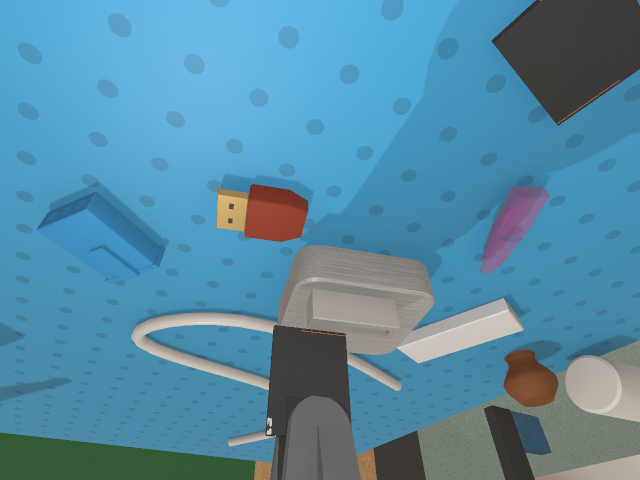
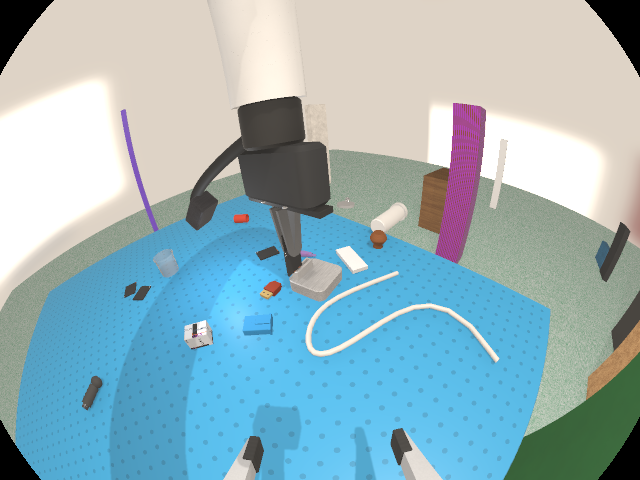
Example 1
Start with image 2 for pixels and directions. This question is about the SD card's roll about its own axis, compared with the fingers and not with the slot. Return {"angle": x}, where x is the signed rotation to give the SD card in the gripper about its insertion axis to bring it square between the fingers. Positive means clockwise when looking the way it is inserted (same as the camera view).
{"angle": 9}
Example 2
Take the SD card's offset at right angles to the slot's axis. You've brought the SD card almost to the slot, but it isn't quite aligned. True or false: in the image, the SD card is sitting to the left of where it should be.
True
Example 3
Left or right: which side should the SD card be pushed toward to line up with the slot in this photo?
right
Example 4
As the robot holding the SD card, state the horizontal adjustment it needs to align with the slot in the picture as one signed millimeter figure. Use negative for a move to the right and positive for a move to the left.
-9 mm
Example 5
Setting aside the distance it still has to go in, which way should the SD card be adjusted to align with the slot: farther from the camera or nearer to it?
Farther
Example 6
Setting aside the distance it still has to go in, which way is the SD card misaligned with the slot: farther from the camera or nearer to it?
Nearer
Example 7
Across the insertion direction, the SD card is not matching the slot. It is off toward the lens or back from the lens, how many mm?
Toward the lens, 12 mm.
